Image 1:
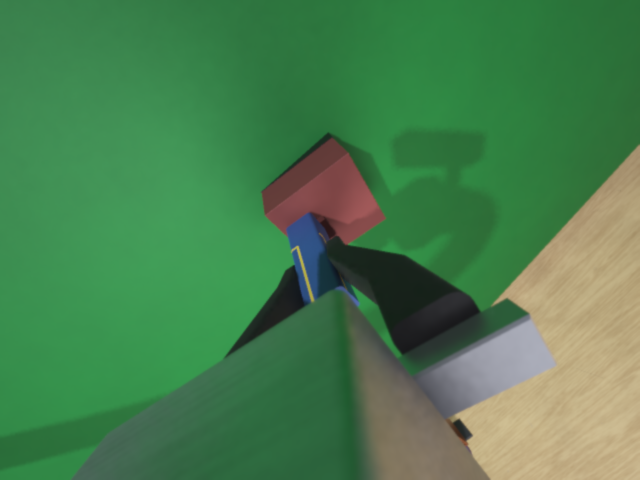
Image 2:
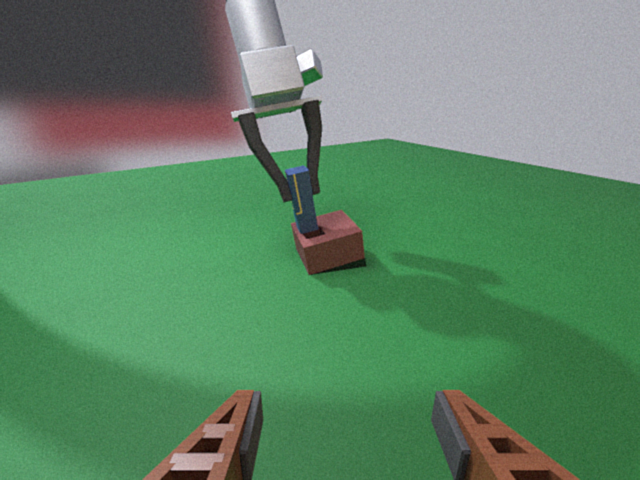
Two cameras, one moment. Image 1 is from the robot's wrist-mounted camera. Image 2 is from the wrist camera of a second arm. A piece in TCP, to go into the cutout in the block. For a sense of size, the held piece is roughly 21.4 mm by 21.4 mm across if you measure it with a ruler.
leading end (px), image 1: [306, 229]
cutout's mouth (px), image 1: [318, 233]
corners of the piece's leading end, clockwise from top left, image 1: [284, 229], [309, 211], [326, 230], [302, 246]
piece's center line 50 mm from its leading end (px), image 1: [324, 281]
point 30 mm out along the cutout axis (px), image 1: [329, 260]
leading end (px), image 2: [307, 227]
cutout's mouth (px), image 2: [313, 232]
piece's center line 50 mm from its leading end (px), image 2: [299, 186]
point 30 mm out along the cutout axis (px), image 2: [309, 207]
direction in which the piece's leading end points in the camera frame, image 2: [0.14, 0.85, 0.50]
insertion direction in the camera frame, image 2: [0.14, 0.85, 0.50]
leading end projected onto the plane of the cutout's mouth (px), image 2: [307, 229]
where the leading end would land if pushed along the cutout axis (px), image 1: [305, 228]
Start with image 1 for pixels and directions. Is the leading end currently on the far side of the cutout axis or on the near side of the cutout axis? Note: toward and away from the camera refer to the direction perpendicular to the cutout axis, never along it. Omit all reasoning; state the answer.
near side
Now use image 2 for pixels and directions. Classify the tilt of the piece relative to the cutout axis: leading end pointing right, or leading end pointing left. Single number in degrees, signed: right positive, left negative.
0
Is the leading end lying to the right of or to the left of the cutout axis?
left
